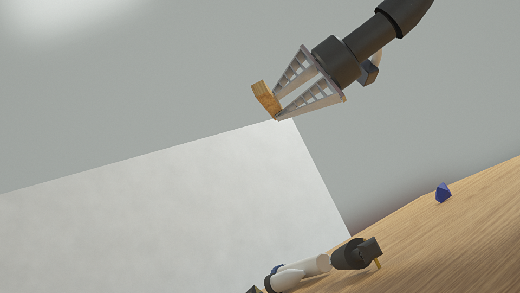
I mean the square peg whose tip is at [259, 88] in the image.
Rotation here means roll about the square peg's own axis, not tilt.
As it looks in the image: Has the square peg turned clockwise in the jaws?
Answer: Yes
